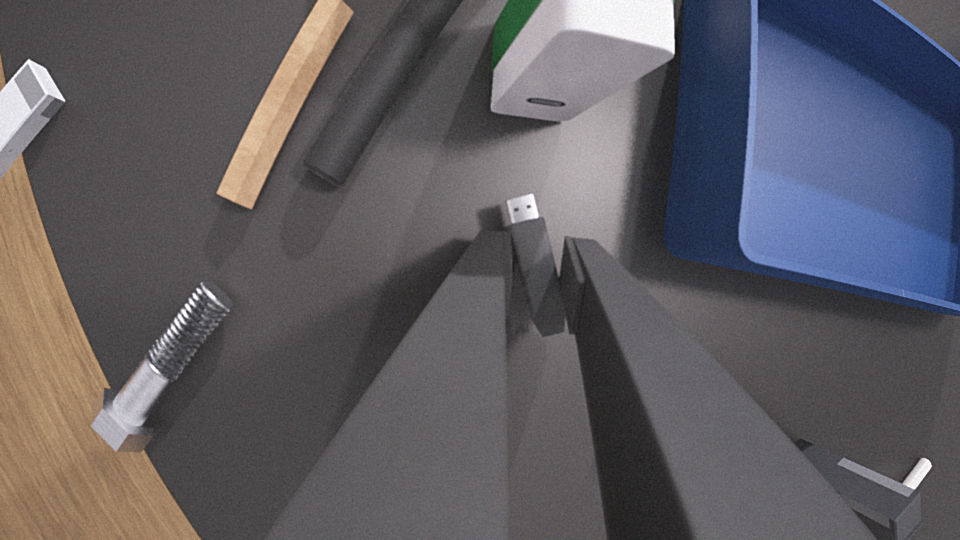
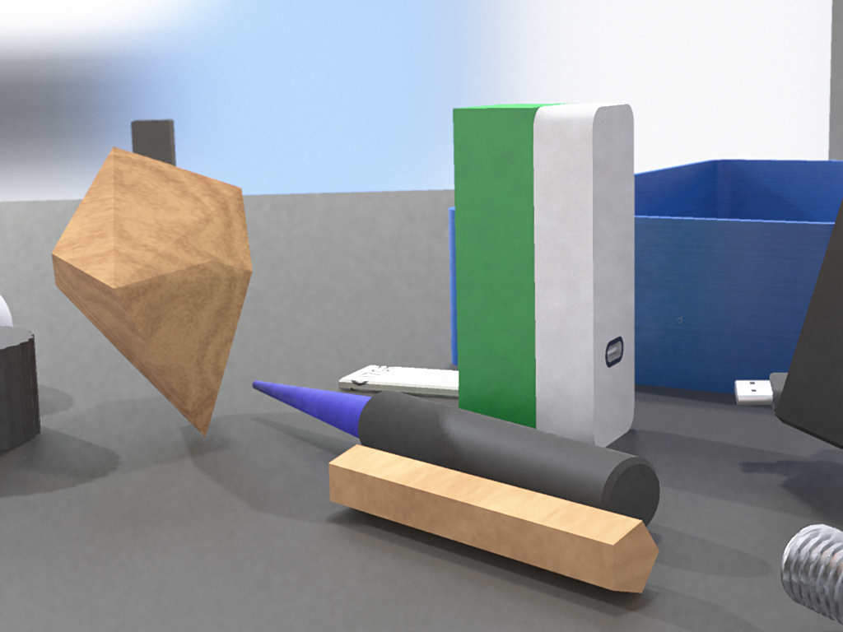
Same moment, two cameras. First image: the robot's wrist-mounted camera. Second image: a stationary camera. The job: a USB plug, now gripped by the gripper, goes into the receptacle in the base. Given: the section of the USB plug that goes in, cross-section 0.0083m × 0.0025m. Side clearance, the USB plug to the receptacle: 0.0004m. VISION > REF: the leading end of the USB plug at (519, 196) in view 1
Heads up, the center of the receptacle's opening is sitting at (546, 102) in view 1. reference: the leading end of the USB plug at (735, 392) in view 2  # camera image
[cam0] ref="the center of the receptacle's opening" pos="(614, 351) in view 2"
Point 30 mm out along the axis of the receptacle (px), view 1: (539, 207)
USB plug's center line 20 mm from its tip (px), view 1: (536, 265)
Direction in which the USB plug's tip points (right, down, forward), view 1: [-0.25, -0.97, -0.08]
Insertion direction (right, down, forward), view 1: [0.07, -1.00, -0.04]
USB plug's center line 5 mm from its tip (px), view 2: (761, 392)
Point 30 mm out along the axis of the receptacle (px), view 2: (757, 361)
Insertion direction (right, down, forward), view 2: [-0.89, -0.06, 0.45]
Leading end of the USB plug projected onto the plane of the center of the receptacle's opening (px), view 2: (607, 382)
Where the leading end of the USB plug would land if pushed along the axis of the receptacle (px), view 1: (525, 104)
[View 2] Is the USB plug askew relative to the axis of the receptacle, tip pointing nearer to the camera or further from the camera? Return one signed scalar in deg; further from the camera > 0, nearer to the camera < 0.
-18.0
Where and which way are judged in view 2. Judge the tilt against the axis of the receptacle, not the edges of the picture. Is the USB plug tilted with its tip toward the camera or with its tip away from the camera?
It's tilted 18.0° with its tip toward the camera.
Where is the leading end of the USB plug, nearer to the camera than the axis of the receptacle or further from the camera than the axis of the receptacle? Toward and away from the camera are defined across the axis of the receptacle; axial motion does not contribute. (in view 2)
Nearer
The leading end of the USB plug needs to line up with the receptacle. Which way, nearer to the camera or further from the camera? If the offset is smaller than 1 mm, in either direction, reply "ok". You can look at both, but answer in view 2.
Further
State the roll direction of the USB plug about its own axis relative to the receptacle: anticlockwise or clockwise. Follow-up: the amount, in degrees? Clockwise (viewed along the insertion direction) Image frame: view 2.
11.5° anticlockwise
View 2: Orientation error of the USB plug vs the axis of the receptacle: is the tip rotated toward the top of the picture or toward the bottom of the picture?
Down
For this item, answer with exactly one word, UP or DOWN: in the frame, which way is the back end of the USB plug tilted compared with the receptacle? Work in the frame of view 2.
UP
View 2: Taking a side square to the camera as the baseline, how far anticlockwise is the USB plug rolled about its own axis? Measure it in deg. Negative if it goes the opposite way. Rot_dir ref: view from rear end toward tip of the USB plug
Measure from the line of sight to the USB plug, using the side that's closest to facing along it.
24.1
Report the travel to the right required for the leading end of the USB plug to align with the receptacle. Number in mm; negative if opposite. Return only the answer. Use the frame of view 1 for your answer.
5.8
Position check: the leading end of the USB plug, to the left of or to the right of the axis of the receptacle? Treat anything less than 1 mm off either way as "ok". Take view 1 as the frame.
Left
